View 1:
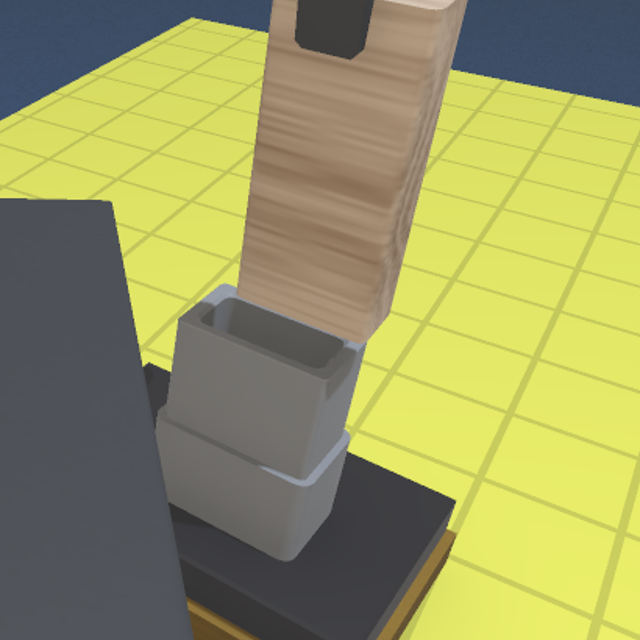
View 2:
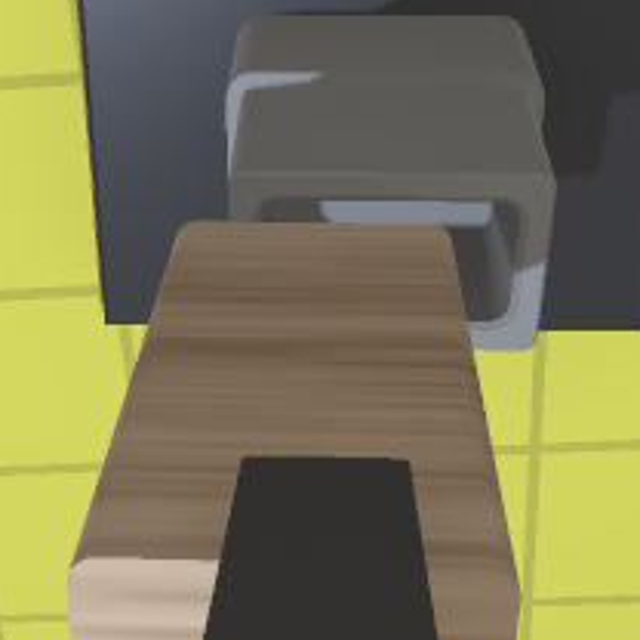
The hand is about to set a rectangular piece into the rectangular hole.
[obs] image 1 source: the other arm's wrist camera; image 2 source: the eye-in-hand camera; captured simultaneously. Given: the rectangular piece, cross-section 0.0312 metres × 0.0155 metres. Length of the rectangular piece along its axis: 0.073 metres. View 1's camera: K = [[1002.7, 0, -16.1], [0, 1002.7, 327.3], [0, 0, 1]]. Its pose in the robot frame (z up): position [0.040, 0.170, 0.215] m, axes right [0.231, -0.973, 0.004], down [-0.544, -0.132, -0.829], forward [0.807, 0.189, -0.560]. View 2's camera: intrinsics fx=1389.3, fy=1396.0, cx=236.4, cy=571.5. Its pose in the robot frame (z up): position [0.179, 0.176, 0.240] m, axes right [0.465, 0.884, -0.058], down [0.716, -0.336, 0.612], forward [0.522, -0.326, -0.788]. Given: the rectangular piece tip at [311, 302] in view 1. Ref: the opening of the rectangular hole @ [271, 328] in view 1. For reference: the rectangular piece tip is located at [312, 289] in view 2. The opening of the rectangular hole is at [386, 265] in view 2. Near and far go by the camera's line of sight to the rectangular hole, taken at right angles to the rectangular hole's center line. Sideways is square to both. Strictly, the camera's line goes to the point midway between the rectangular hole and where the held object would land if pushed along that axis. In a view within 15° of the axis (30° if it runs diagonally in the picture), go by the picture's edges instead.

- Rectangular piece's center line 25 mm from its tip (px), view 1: [329, 207]
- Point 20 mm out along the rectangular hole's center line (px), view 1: [286, 255]
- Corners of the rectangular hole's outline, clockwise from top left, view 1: [197, 318], [229, 292], [348, 338], [319, 368]
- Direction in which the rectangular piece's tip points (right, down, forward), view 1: [0.06, 0.78, 0.63]
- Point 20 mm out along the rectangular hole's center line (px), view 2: [391, 344]
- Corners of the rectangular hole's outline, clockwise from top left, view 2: [258, 203], [522, 205], [508, 325], [259, 321]
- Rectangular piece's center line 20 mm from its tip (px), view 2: [307, 357]
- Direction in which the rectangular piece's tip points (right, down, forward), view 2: [0.07, -0.53, 0.85]
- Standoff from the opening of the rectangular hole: 1.26 cm
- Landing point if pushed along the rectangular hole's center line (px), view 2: [313, 242]
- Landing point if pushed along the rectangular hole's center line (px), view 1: [301, 347]
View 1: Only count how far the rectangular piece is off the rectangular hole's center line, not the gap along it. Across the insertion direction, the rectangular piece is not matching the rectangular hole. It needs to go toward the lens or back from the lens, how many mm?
Back from the lens, 5.9 mm.
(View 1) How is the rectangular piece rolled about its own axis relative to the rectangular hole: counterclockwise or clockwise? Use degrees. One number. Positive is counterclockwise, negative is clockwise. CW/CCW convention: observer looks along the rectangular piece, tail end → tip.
0
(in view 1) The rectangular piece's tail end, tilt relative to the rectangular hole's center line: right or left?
Left
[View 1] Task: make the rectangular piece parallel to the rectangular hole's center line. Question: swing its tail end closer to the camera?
No
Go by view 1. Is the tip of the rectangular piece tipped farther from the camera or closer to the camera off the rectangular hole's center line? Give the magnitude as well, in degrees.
6° farther
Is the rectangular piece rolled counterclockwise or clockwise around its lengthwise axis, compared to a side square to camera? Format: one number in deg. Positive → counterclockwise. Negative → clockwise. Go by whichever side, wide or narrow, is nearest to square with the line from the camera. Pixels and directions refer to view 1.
-20
